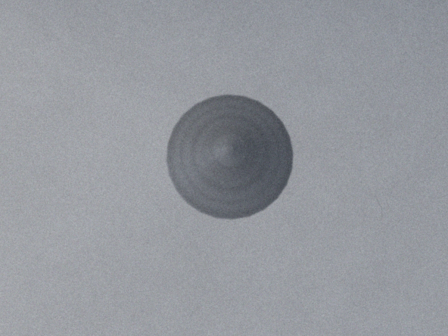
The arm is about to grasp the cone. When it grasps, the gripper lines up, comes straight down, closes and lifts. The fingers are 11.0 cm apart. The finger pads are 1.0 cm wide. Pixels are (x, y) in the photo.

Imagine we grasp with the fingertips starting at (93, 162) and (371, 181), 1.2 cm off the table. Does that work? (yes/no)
no
